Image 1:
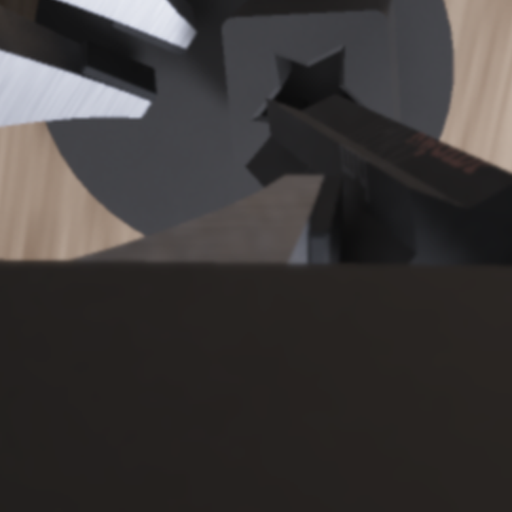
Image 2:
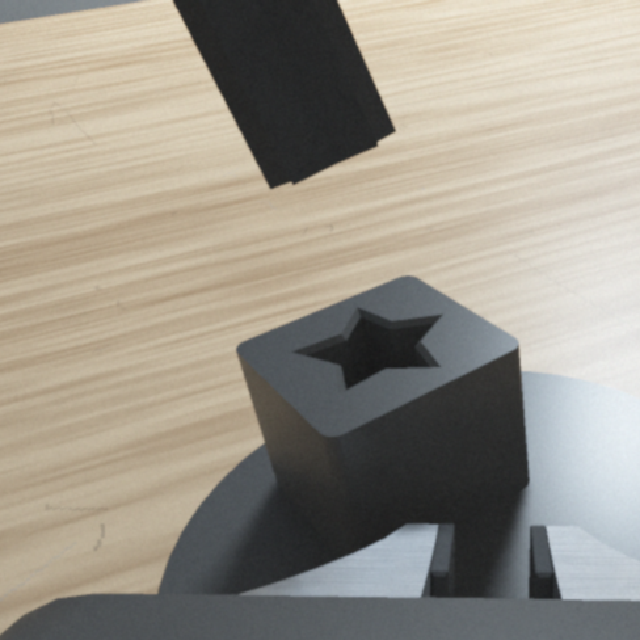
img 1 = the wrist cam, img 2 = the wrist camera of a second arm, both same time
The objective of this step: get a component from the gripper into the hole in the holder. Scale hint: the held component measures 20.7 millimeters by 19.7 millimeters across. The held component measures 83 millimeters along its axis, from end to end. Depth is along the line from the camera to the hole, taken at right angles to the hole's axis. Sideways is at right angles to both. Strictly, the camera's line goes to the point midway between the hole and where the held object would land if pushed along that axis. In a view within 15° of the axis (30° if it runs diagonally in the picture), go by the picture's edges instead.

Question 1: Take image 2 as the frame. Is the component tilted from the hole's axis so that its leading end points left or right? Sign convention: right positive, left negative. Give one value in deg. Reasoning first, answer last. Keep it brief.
Leading end at (334, 161)
20 mm back along its center line: (267, 23)
If it were straight, that would be at (305, 14)
The difference has a component of 39.6 px left
At about 7.58 px/mm, that's 39.6 / 7.58 = 5.2 mm
Its rear end leans asin(5.2 / 20) = 15° that way, so its leading end points right
Final answer: 15
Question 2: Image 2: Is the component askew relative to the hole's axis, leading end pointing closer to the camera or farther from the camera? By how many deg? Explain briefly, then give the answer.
If it were straight, the component would be seen about 71° from end-on
It's seen about 86° from end-on
Its rear end leans 86 - 71 = 15° farther from the camera, so its leading end points closer to the camera
Final answer: 15 degrees closer
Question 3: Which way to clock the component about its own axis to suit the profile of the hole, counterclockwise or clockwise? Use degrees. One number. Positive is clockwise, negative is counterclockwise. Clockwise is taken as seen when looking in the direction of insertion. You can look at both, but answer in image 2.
-4
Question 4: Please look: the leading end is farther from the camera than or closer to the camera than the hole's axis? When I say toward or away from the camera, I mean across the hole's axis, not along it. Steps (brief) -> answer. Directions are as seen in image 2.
Image 2: leading end at (334, 161), hole at (374, 345)
Image 1: leading end at (301, 144), hole at (310, 97)
Let g be the gap along the axis, d the offset away from image 2's camera, and s the offset to the right in image 2
s ≈ -0.6 mm
In image 2 it looks 27.1 mm out along the axis: 0.85 g + 0.52 d = 27.1
In image 1 it looks 2.1 mm across the axis (right is positive): 1.0 d + 0.05 s = 2.1
Solving: g = 30.6 mm, d = 2.1 mm
Final answer: farther
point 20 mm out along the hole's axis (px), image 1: (297, 125)
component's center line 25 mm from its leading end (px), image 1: (335, 168)
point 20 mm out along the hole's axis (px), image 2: (352, 233)
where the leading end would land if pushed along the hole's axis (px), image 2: (369, 339)
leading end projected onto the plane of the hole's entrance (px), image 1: (320, 98)
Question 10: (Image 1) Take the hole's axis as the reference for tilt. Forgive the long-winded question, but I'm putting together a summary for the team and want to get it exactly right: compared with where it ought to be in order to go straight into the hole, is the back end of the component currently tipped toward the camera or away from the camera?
Toward
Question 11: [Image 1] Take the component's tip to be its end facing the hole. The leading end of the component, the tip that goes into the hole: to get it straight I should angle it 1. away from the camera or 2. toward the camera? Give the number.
2
